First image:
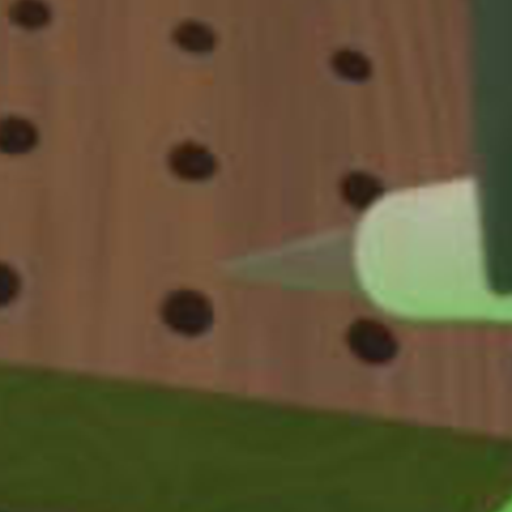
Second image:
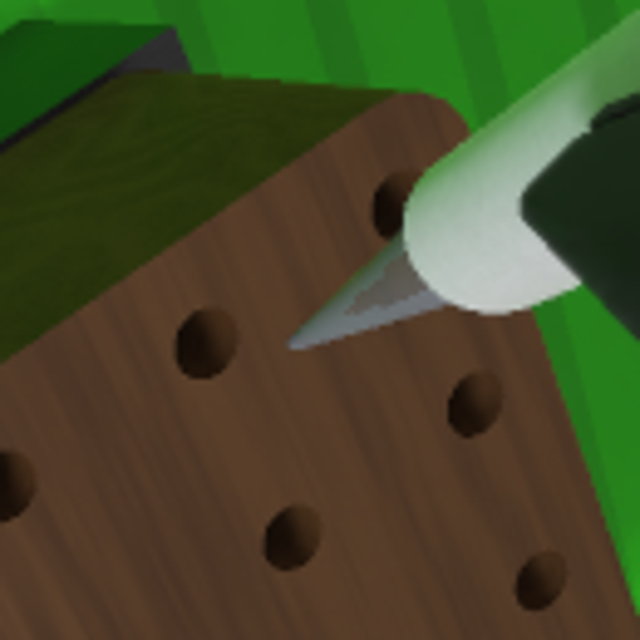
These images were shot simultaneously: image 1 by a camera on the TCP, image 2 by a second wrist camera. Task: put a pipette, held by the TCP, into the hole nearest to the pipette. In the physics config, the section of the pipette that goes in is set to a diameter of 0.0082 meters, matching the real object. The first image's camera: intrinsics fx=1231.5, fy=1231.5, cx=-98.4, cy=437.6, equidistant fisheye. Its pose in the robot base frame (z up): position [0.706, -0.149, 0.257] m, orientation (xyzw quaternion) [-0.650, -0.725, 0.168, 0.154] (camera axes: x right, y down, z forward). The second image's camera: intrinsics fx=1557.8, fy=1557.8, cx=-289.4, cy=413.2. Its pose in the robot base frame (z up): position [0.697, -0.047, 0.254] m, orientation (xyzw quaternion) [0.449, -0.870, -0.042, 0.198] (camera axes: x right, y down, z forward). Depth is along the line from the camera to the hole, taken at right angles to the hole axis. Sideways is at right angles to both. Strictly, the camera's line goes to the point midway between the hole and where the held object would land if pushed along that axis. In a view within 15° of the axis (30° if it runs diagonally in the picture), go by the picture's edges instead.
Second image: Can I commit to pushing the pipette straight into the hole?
Not yet. Swing the pipette's back end 12° toward the bottom of the picture and 30° further from the camera, pivoting on its tip. Shift the pipette 3.2 mm toward the bottom of the picture and 5.3 mm further from the camera. Then guide it straight in.
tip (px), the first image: (223, 270)
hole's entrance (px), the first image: (187, 312)
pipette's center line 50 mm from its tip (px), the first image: (397, 255)
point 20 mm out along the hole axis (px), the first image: (216, 234)
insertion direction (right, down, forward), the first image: [-0.01, 0.44, 0.90]
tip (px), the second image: (296, 342)
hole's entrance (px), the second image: (206, 343)
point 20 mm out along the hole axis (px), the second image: (321, 384)
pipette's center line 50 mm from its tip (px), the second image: (478, 236)
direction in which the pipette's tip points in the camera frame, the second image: [0.12, 0.10, 0.99]
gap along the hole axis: 20.3 mm
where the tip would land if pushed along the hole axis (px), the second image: (179, 305)
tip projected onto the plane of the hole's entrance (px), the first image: (192, 347)
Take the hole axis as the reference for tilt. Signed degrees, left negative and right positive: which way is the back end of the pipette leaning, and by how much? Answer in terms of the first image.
+17°
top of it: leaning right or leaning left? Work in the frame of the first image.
right
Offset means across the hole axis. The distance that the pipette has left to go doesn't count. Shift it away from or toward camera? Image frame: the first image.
Away
